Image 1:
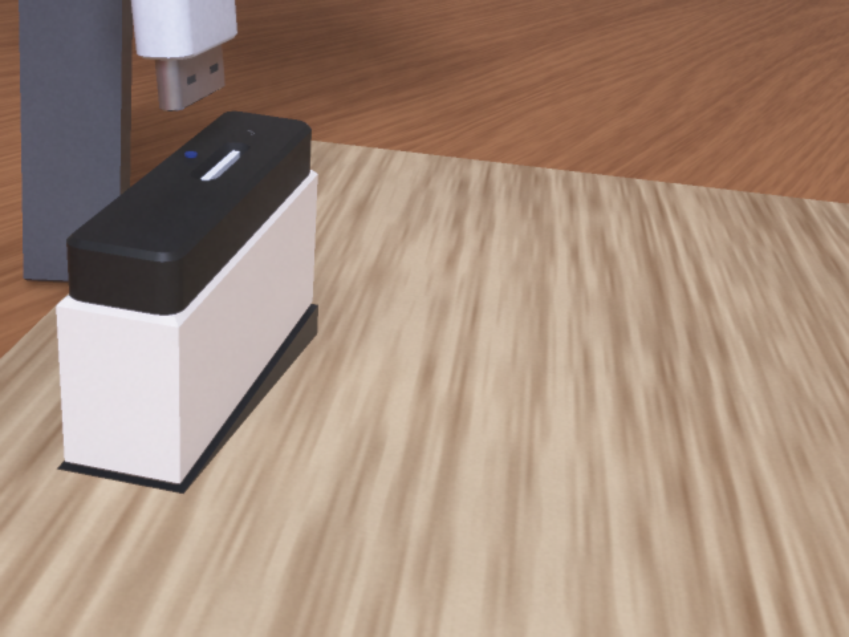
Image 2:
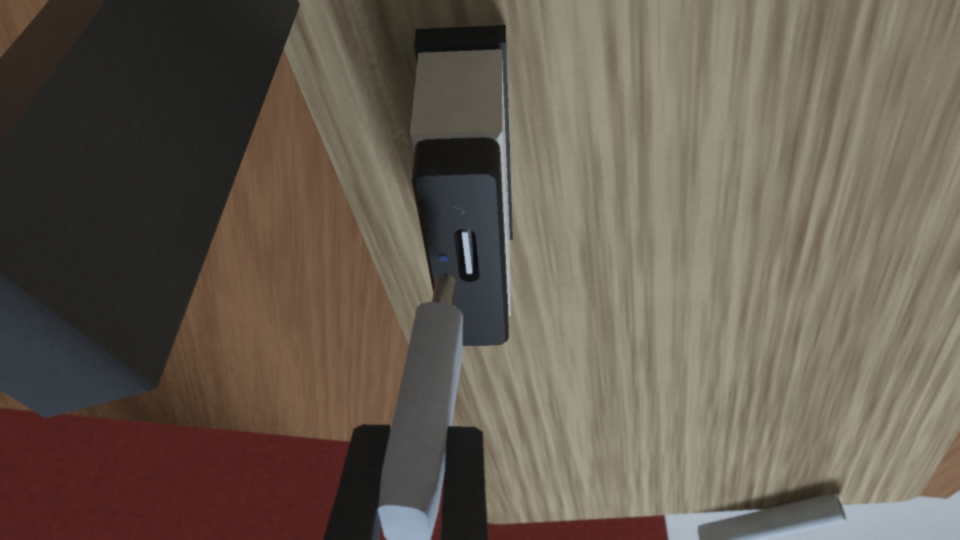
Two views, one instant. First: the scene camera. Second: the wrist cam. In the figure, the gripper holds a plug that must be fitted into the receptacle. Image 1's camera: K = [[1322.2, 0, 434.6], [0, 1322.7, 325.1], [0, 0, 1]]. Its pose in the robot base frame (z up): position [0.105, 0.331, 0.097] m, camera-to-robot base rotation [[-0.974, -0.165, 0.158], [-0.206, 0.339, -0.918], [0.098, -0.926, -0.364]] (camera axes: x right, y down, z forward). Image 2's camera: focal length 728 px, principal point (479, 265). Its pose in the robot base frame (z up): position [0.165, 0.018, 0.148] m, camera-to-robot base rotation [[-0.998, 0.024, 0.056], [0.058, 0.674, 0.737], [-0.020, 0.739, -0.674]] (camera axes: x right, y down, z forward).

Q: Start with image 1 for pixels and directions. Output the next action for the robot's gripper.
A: Tilt the plug's tail end 5° right and 4° toward the camera, pivoting on its tip. Turn it 4° counterclockwise, as seen from its tail end. Move the plug 0.0043 m right. Then slide it straight in.
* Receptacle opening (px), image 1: (220, 160)
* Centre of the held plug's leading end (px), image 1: (193, 97)
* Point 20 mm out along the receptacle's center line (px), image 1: (221, 38)
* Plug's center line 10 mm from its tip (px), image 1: (187, 33)
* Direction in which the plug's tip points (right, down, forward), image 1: [0.02, 0.92, 0.40]
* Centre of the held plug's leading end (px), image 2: (446, 299)
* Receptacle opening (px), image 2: (467, 256)
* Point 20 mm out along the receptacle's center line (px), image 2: (464, 335)
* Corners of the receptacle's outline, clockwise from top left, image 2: (452, 229), (475, 229), (480, 281), (459, 281)
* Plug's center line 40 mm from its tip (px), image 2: (413, 481)
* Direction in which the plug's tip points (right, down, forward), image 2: [0.12, -0.78, 0.62]
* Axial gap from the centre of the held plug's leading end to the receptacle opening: 0.0103 m
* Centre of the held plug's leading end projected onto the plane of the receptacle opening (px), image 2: (448, 260)
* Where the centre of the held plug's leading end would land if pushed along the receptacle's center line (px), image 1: (193, 158)
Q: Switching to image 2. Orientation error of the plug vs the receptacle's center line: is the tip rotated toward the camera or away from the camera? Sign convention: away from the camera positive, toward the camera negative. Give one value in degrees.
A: 1
